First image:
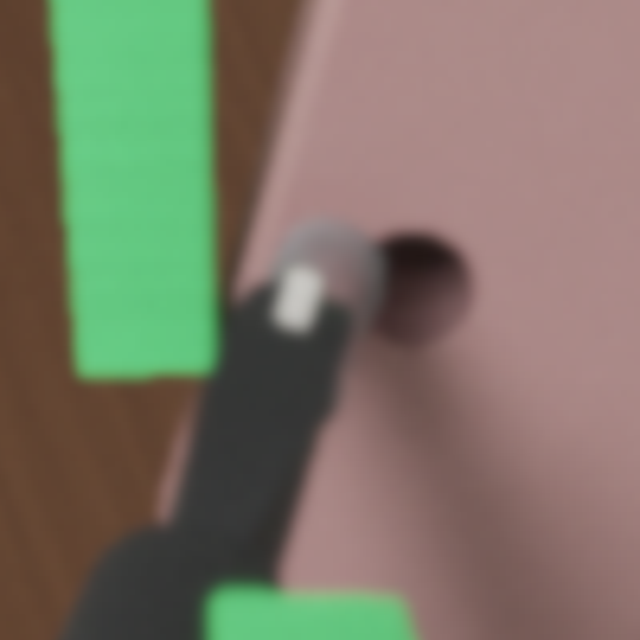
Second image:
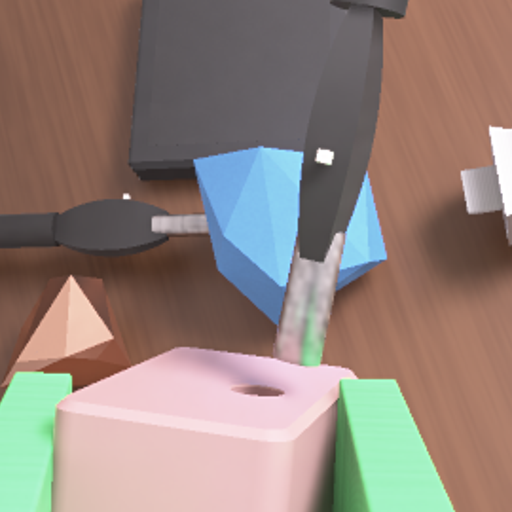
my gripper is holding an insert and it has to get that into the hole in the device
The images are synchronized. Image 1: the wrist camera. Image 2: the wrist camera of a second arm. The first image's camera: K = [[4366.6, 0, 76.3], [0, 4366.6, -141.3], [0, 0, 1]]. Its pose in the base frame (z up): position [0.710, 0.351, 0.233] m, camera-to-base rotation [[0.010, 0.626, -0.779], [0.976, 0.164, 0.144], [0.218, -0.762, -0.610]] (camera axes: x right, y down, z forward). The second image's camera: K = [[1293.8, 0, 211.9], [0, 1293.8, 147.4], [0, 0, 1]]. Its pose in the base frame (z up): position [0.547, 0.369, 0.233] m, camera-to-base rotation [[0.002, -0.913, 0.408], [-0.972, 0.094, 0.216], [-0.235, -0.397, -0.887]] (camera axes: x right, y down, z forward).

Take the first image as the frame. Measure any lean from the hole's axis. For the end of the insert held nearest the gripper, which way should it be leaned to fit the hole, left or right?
right
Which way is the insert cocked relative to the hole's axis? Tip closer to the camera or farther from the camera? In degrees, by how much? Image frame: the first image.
1° closer
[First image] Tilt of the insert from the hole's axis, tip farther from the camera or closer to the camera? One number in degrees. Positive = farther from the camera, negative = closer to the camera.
-1
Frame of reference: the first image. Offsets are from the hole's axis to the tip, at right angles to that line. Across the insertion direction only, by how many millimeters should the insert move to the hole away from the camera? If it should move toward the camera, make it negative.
+2.0 mm
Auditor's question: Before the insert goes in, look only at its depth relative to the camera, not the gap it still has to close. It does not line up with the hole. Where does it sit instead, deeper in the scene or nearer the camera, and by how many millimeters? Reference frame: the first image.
Nearer the camera, 2.0 mm
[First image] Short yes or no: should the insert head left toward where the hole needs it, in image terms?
No
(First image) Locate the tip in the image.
x=330, y=270
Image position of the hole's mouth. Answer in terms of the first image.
x=413, y=291
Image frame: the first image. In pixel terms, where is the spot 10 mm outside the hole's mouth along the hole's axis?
x=411, y=377
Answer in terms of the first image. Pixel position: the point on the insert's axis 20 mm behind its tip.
x=254, y=454
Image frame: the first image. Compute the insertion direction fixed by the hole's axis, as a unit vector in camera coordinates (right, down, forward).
[0.08, -0.25, 0.96]
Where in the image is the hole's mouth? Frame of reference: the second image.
x=256, y=390
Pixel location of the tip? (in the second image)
x=295, y=361
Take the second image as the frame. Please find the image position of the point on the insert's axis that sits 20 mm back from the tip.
x=336, y=159
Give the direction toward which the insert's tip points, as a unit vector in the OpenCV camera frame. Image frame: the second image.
[-0.20, 0.98, 0.00]
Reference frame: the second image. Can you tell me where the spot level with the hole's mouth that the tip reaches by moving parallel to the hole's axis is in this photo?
x=292, y=397
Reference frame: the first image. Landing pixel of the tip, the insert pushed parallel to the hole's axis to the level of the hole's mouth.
x=332, y=241
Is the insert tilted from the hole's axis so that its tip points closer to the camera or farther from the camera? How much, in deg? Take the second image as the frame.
1° closer
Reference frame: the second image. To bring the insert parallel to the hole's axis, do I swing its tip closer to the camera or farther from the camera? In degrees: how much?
1° farther
